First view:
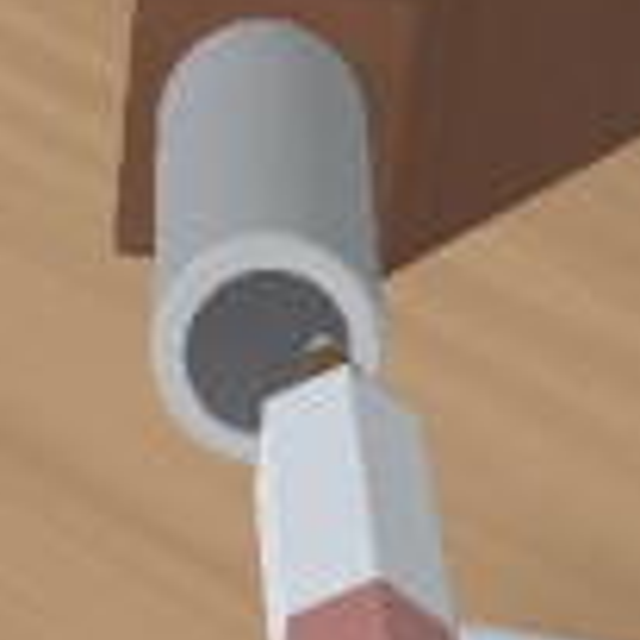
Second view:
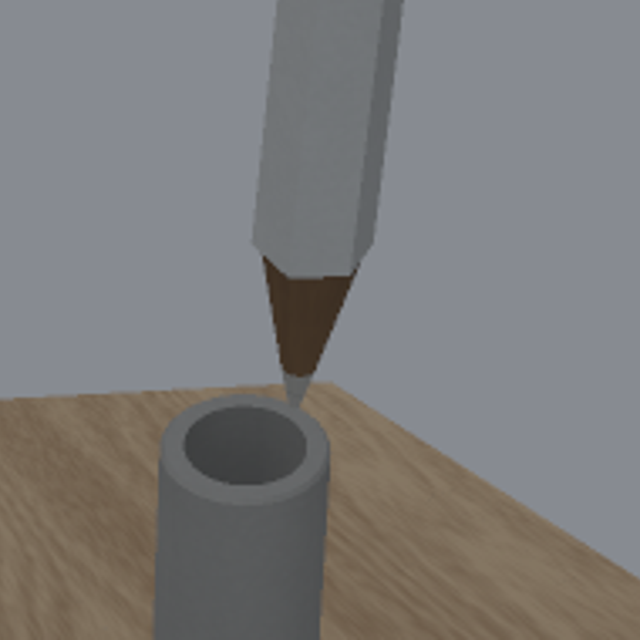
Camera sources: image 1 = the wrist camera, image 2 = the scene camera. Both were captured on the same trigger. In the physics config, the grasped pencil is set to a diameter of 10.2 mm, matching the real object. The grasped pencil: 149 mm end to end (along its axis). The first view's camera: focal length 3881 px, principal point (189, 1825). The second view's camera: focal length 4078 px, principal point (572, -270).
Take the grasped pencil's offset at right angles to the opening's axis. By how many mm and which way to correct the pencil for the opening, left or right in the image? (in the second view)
4.0 mm left

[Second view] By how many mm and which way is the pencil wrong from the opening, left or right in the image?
4.0 mm right

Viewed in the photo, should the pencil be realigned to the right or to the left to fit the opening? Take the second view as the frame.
Left

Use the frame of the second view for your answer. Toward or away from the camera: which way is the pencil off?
Toward the camera

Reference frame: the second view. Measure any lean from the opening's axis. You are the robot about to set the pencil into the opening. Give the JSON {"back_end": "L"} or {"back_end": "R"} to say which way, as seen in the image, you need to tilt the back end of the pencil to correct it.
{"back_end": "L"}
